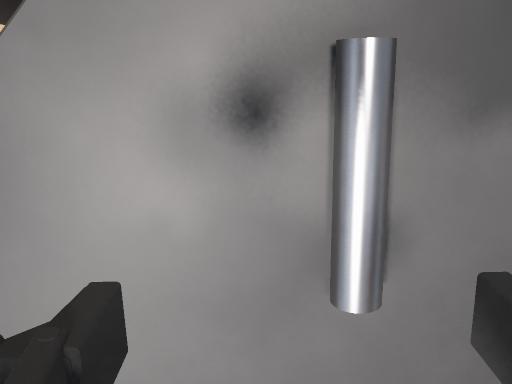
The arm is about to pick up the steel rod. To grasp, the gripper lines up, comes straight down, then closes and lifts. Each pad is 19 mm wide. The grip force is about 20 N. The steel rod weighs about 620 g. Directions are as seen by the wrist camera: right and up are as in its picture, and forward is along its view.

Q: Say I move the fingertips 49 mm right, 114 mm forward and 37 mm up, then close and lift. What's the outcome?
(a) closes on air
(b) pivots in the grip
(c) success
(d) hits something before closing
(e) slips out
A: c

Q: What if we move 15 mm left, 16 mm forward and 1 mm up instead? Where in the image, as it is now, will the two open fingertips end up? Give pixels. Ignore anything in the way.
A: (90, 298) and (396, 290)

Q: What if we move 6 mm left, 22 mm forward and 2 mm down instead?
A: (125, 305) and (419, 297)
